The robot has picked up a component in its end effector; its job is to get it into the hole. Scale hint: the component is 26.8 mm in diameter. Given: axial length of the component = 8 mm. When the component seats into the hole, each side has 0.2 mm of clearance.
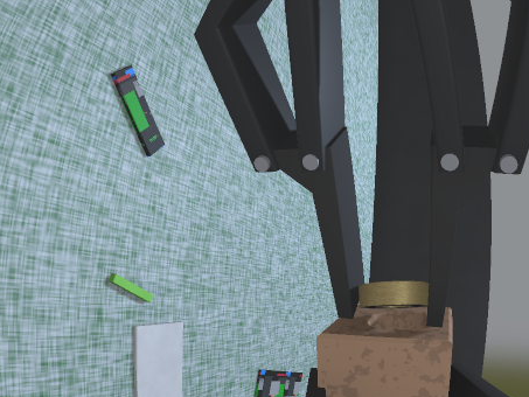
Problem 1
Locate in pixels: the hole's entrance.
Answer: (402,320)
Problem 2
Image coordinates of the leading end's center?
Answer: (394,306)
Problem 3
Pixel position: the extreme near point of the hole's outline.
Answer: (402,330)
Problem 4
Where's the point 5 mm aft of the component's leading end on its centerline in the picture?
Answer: (394,293)
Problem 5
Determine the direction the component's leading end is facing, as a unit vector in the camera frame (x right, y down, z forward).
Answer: [-0.01, 0.98, -0.21]
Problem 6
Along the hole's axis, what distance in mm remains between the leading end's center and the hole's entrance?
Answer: 6 mm
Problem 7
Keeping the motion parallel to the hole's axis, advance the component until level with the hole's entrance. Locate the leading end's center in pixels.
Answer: (394,320)
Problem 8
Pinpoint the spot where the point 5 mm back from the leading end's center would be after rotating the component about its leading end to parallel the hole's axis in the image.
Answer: (394,293)
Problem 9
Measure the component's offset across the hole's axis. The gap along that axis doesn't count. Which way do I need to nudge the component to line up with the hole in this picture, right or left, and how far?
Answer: Right, 3 mm
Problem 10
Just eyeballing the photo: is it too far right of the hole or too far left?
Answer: It's too far left.
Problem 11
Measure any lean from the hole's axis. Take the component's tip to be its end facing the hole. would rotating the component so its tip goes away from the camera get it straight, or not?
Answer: yes
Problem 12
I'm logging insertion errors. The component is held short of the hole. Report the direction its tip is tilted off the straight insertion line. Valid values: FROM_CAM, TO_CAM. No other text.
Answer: TO_CAM
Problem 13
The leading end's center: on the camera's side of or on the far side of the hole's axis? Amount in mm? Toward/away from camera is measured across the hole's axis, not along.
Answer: Camera's side, 1 mm
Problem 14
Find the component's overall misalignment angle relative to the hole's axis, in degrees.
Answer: 17 degrees
